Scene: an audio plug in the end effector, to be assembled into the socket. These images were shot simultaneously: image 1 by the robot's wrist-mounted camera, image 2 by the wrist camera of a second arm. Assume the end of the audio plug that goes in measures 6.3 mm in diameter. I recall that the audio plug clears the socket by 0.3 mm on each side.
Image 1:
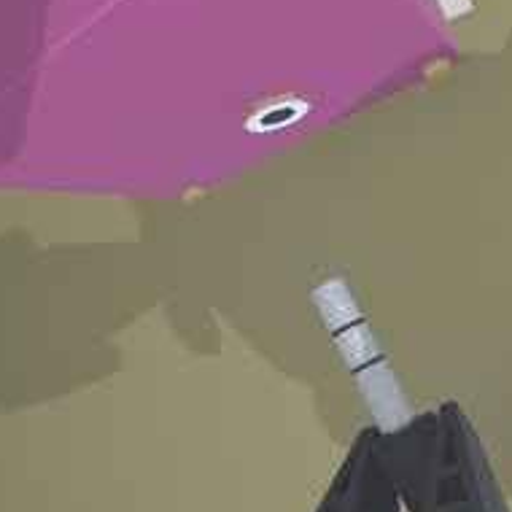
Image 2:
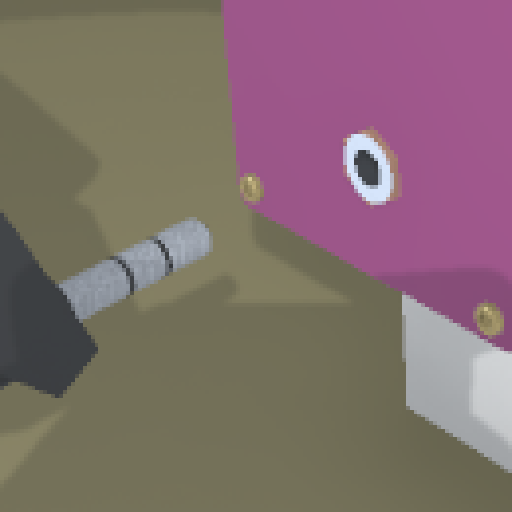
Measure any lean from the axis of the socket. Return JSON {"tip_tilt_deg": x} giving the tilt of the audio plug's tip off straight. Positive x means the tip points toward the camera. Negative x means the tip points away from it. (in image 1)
{"tip_tilt_deg": -4}
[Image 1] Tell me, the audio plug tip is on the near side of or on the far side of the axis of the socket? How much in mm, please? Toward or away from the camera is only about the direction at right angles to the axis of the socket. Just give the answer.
Far side, 2.0 mm
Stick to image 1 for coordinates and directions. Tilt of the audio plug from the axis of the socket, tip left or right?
Left
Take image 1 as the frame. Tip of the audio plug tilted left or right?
Left
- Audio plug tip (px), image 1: (324, 281)
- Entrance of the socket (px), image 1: (277, 116)
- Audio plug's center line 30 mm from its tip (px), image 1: (401, 427)
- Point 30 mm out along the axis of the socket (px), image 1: (328, 265)
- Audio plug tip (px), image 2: (201, 234)
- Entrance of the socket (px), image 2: (367, 168)
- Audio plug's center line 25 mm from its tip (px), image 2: (77, 298)
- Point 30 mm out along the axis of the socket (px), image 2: (222, 229)
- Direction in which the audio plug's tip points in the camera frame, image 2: [0.64, -0.39, 0.67]
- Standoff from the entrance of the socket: 32.3 mm
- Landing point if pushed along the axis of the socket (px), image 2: (358, 169)
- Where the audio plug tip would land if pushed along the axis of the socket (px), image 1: (270, 123)
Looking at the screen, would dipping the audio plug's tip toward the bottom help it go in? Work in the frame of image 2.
Yes
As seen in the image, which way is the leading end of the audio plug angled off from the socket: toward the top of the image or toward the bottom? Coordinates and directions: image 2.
top
